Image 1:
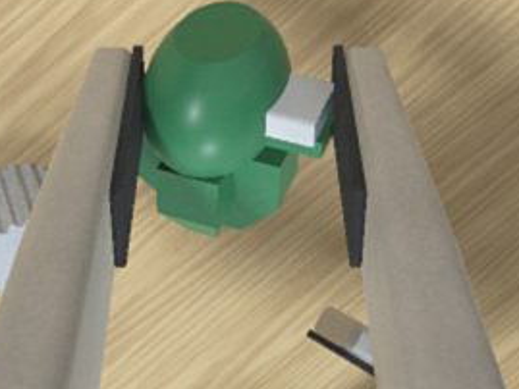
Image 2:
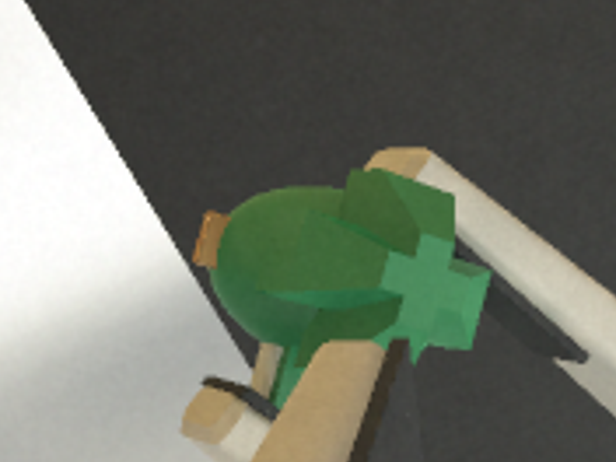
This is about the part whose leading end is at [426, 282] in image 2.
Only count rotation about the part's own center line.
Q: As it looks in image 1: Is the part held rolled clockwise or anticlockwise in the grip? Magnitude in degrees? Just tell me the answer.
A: Clockwise, 20.6°
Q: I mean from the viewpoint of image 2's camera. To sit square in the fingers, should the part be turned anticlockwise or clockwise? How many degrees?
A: Clockwise, 20.6°
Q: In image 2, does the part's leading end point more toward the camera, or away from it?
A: Toward
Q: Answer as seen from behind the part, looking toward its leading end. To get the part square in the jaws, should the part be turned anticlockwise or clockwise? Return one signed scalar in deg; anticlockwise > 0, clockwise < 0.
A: 20.6
